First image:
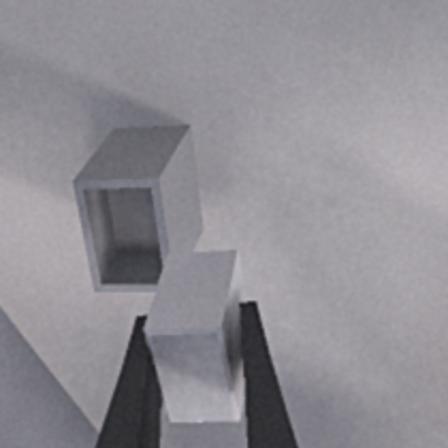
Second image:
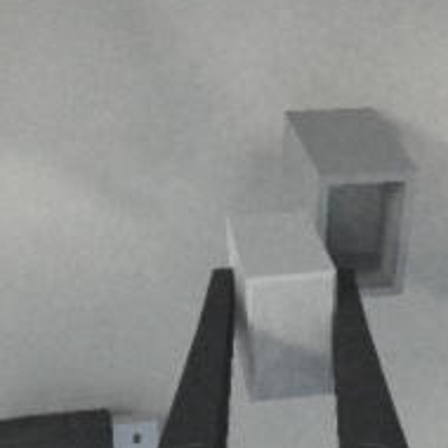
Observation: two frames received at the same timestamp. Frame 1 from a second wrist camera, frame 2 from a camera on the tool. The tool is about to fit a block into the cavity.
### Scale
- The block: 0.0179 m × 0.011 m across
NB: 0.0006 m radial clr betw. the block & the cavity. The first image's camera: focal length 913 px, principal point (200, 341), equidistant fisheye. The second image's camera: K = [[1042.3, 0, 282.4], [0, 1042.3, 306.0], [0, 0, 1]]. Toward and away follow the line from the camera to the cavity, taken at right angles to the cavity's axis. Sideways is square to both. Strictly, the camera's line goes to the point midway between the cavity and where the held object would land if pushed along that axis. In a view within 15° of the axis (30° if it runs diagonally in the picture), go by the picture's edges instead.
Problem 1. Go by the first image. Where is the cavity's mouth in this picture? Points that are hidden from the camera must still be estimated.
(124, 237)
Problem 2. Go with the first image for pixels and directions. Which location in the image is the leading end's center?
(212, 295)
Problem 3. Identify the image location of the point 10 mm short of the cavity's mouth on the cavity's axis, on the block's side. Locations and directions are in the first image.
(108, 265)
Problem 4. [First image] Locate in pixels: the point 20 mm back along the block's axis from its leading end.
(192, 379)
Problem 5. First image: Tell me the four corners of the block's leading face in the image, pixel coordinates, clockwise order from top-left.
(173, 254), (235, 250), (250, 335), (191, 337)
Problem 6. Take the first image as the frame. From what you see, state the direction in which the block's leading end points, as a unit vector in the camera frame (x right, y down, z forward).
[0.15, -0.63, 0.76]
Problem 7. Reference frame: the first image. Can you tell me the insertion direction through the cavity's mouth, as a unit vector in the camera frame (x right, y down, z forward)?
[0.20, -0.56, 0.80]
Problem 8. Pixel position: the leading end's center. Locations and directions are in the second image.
(267, 270)
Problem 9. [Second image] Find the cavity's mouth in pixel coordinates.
(362, 238)
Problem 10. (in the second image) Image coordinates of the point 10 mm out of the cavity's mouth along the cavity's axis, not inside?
(380, 270)
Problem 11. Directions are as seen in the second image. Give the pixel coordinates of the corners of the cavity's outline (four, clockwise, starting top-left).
(329, 185), (406, 180), (394, 286), (321, 292)
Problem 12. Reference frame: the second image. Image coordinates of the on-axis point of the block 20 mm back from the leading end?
(292, 340)
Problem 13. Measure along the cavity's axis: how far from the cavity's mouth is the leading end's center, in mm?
13.5 mm
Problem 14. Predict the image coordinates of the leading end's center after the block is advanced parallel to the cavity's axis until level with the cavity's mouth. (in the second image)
(250, 225)
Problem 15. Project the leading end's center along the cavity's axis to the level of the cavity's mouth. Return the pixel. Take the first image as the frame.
(227, 255)
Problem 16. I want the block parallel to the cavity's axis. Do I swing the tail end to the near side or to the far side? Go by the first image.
Near side
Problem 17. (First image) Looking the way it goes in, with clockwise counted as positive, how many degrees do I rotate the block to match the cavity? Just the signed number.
+2
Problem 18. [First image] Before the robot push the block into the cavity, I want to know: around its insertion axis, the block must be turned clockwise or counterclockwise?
Clockwise
